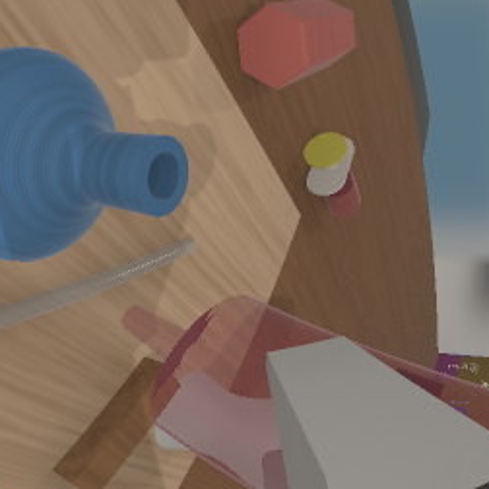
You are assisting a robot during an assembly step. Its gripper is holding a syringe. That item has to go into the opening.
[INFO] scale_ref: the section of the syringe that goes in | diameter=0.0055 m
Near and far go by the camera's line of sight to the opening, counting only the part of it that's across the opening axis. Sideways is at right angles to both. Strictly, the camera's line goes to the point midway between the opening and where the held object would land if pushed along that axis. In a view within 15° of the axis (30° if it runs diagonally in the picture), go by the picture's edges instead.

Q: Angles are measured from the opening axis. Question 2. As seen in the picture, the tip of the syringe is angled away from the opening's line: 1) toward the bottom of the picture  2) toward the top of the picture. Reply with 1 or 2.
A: 2

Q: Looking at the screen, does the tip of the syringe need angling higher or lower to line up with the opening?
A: Lower

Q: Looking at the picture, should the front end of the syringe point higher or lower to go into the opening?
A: lower

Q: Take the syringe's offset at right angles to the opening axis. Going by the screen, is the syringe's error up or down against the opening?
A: The error is down on the screen.

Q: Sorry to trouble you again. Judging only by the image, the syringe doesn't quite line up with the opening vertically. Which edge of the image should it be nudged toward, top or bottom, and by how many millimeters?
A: Top, 23.7 mm
